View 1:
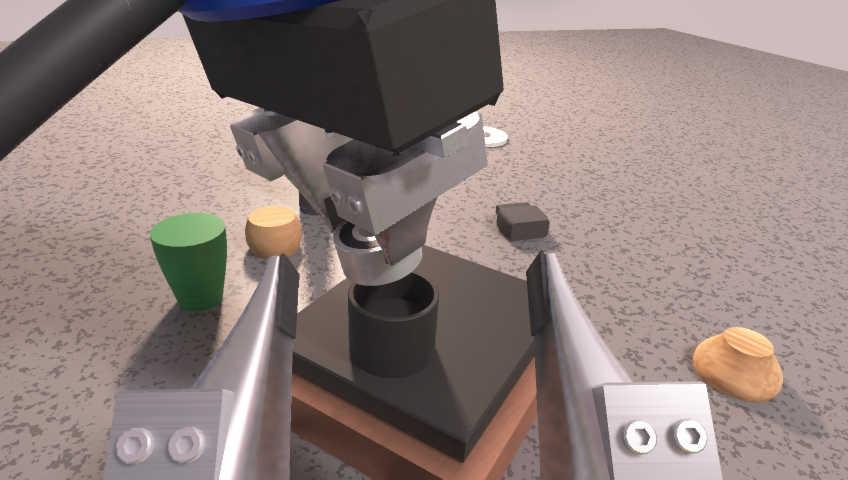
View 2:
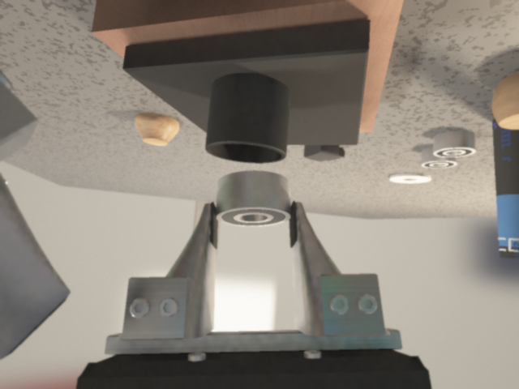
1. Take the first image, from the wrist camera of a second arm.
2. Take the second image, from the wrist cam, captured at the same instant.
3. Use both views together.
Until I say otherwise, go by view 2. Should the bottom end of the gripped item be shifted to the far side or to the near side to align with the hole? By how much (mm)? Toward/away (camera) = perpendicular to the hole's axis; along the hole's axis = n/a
Far side, 2.5 mm
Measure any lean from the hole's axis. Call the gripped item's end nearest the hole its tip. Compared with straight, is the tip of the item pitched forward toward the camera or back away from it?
The tip is pitched back away from the camera.
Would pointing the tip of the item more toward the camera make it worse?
No
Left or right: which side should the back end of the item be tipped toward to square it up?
Left
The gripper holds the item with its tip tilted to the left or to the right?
The tip is tilted to the left.
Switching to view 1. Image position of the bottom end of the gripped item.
[382, 259]
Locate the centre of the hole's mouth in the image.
[393, 292]
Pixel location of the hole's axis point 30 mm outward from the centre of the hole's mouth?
[396, 219]
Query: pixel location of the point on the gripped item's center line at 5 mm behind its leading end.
[379, 248]
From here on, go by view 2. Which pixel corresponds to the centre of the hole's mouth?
[245, 154]
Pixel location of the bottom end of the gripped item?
[253, 184]
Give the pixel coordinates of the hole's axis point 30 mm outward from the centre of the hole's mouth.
[239, 227]
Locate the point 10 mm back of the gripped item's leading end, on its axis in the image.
[253, 208]
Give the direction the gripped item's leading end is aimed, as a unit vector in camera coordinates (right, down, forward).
[-0.02, -0.94, 0.33]
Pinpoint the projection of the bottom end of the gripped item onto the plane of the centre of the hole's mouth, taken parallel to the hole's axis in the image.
[255, 153]
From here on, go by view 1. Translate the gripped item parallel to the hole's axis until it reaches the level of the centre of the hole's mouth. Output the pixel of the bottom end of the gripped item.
[381, 289]
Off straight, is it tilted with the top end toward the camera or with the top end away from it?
Top toward
